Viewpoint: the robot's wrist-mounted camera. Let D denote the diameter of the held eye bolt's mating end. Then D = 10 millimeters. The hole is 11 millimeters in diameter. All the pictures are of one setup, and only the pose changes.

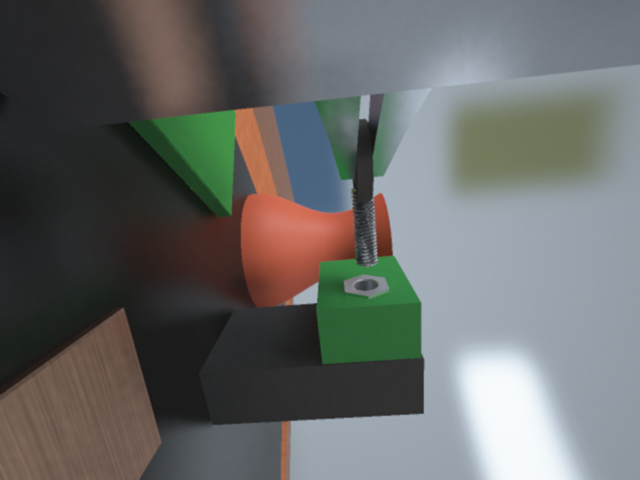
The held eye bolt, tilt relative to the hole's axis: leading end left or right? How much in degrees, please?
0°
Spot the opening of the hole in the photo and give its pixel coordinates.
(365,284)
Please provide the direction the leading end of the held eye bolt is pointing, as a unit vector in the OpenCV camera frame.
[0.10, 0.95, 0.30]

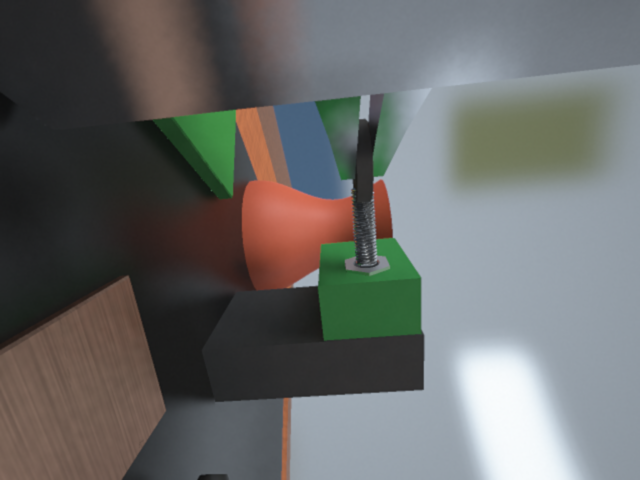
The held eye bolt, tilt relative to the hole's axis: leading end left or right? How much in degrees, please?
0°
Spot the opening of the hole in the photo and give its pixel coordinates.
(366,262)
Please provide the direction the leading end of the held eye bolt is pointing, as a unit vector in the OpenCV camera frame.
[0.10, 0.95, 0.31]

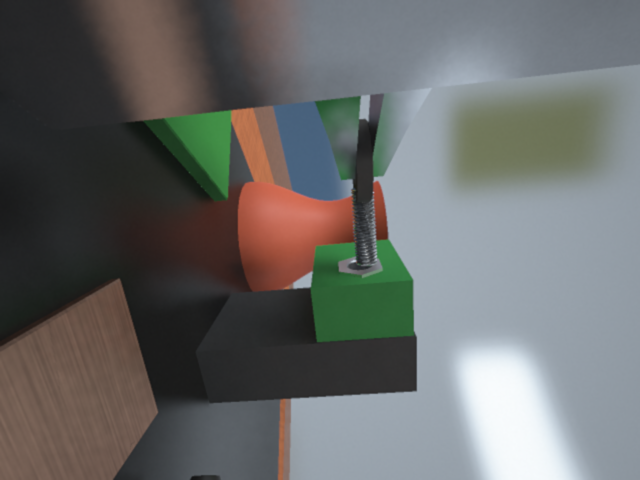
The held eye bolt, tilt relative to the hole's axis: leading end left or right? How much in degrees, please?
0°
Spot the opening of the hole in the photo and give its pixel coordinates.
(359,264)
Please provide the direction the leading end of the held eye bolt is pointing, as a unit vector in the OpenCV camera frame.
[0.10, 0.95, 0.31]

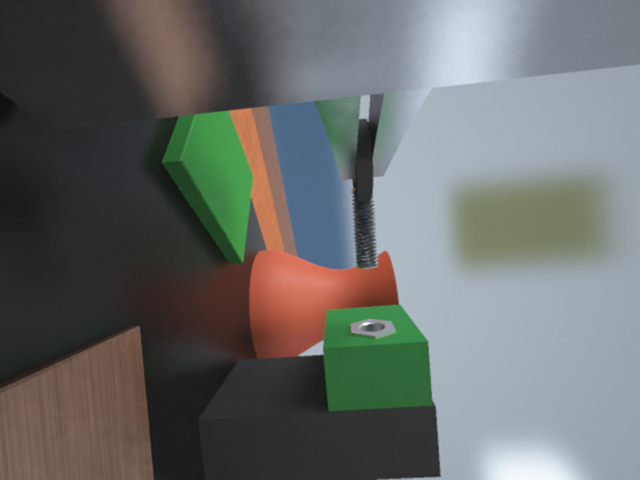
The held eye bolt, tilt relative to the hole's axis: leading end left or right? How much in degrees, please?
1° left
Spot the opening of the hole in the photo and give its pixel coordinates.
(372,326)
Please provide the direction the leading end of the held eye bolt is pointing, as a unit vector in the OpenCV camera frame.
[0.09, 0.98, 0.19]
